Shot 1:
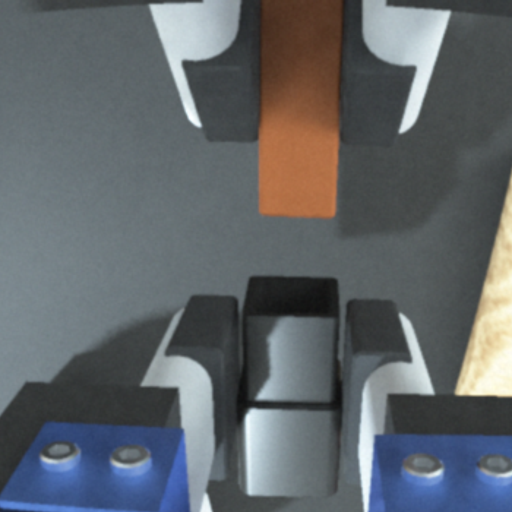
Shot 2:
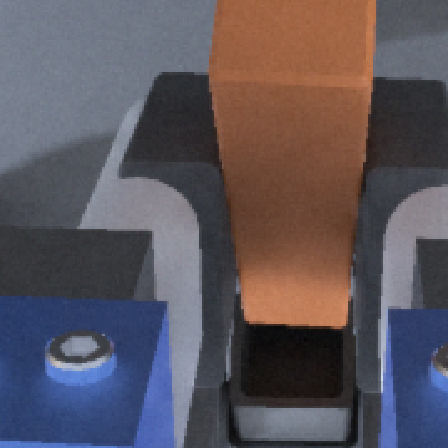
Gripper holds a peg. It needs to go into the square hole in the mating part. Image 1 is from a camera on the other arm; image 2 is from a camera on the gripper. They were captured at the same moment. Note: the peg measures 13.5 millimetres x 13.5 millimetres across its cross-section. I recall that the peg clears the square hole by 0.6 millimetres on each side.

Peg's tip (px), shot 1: (299, 205)
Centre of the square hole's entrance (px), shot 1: (292, 295)
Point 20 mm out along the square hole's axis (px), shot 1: (294, 194)
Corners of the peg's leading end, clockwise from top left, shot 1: (269, 192), (332, 195), (330, 218), (262, 215)
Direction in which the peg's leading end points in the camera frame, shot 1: [-0.03, 0.84, 0.54]
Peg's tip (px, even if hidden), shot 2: (298, 278)
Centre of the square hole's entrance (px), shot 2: (292, 349)
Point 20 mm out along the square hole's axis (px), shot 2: (290, 299)
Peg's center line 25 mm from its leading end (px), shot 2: (297, 204)
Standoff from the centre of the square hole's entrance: 16.5 mm
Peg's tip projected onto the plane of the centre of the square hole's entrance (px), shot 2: (298, 320)
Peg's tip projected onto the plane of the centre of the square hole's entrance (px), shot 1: (297, 285)

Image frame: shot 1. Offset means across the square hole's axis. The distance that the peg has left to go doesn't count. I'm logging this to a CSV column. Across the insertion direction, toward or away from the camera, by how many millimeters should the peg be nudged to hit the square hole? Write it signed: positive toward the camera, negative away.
4.4

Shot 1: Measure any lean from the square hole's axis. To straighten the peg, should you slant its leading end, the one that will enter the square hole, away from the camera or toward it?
toward

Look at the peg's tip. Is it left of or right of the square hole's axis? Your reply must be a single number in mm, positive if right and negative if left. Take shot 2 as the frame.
+1.0

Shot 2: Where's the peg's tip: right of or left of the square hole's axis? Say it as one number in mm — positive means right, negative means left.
+1.0
